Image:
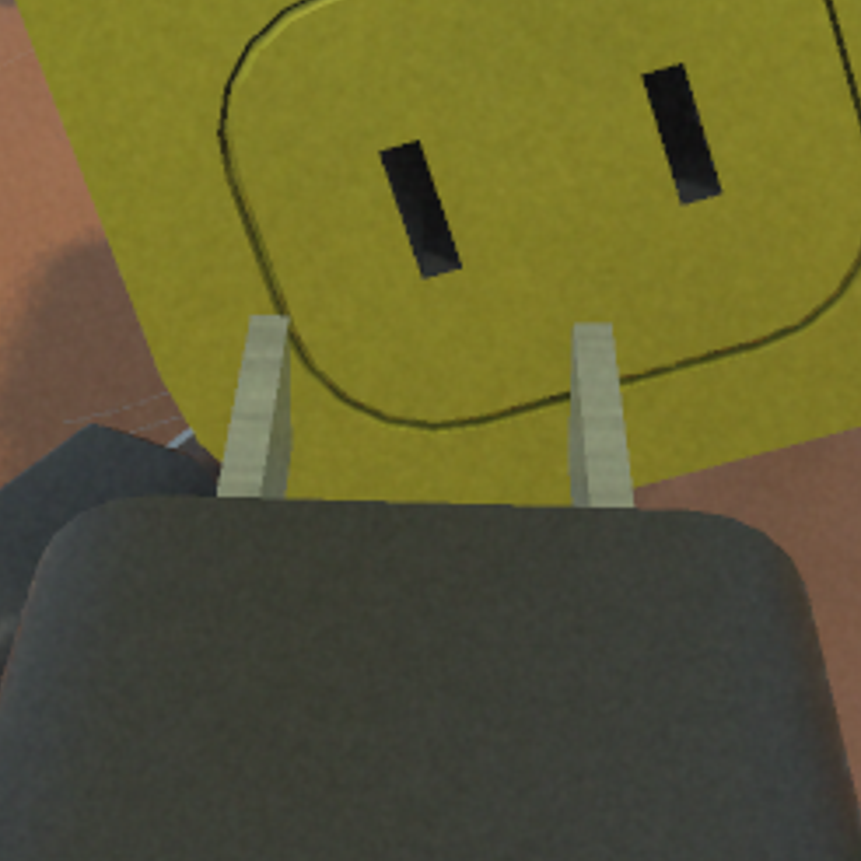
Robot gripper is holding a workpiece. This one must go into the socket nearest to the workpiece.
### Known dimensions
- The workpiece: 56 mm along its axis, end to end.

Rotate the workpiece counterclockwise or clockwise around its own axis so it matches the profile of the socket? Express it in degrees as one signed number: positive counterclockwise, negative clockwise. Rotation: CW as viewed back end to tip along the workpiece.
18
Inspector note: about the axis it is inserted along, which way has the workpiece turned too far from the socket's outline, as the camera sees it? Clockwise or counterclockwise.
clockwise
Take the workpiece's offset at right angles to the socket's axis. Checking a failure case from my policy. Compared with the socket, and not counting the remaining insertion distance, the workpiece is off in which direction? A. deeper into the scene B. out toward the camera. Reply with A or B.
A
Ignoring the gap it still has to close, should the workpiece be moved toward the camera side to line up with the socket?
Yes
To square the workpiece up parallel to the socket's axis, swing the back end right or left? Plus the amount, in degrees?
Right, 2°
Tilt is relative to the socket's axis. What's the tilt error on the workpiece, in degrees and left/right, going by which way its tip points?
2° right
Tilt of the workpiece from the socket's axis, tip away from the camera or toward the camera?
Toward
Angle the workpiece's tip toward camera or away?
away
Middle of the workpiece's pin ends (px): (430, 380)
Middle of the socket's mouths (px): (550, 172)
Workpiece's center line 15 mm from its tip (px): (420, 666)
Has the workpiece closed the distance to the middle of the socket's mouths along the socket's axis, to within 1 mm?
No
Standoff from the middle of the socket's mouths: 13 mm
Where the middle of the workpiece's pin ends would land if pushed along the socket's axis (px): (430, 236)
